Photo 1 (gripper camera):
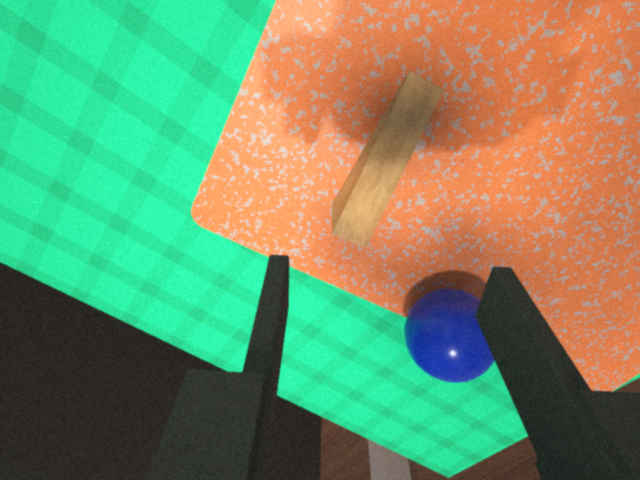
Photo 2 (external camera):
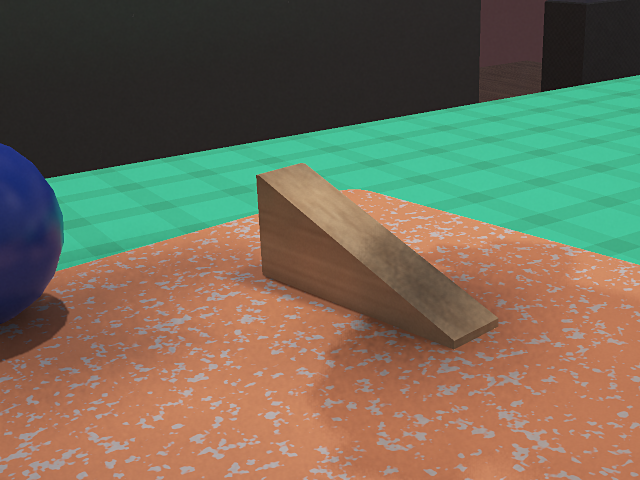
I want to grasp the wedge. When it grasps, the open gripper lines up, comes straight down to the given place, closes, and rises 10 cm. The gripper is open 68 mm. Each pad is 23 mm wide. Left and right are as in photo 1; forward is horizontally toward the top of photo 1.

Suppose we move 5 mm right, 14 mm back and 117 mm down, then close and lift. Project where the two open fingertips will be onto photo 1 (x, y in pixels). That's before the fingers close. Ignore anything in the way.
(316, 180) and (424, 186)

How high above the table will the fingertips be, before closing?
11 mm

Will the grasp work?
Yes.
